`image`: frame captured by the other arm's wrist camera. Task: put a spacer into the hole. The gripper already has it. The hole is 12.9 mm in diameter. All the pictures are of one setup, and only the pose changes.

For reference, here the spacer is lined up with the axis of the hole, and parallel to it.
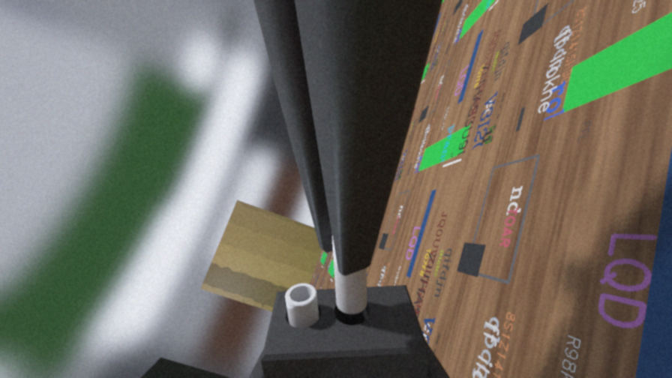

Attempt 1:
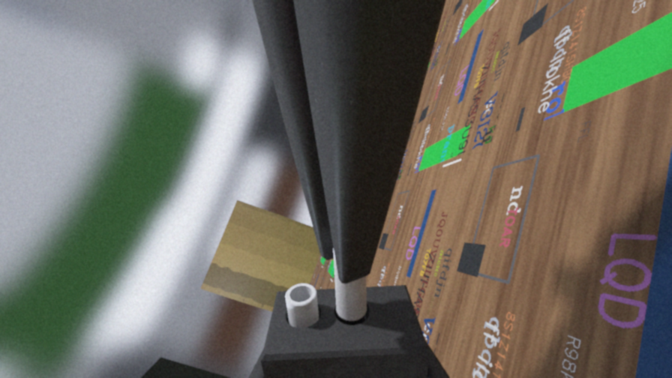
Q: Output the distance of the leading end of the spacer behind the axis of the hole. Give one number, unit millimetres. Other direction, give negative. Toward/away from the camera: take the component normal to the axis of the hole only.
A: 0

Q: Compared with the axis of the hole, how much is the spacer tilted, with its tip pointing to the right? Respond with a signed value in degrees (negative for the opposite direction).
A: -0.6

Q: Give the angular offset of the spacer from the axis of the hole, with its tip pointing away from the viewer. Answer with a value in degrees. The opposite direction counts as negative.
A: -0.3
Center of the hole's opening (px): (351, 310)
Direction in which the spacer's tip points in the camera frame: [0.04, 0.92, 0.39]

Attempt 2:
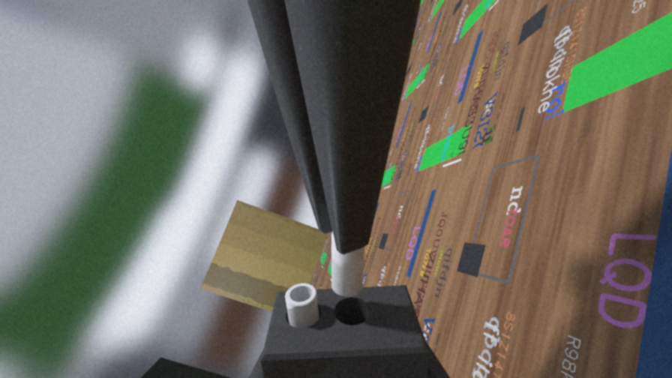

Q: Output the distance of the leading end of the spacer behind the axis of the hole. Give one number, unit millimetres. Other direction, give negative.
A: 1

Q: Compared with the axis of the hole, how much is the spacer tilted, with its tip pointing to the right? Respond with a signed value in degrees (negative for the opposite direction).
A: -3.4

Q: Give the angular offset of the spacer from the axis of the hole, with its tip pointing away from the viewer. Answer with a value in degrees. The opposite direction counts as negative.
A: -1.7
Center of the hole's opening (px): (351, 310)
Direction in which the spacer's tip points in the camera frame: [-0.01, 0.93, 0.36]

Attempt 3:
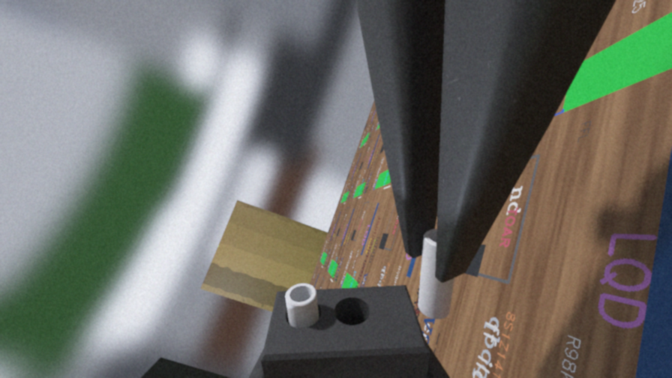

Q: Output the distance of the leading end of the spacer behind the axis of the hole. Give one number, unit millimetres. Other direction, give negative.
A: 6

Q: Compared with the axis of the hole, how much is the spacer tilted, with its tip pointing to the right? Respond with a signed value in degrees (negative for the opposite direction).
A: 0.0

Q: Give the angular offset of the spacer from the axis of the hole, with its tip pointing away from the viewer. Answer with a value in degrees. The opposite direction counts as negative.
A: 0.0
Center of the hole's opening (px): (351, 310)
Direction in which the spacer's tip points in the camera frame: [0.05, 0.92, 0.39]

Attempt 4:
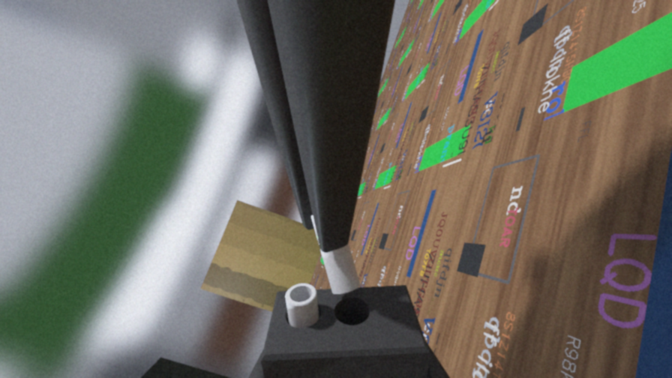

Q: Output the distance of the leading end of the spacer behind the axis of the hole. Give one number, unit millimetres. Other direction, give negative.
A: 5

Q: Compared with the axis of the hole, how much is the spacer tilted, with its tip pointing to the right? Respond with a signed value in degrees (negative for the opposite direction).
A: 14.0

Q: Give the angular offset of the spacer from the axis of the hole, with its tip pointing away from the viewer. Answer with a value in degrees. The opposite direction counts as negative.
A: -27.4
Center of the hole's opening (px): (351, 310)
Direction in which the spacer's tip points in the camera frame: [0.28, 0.96, -0.08]
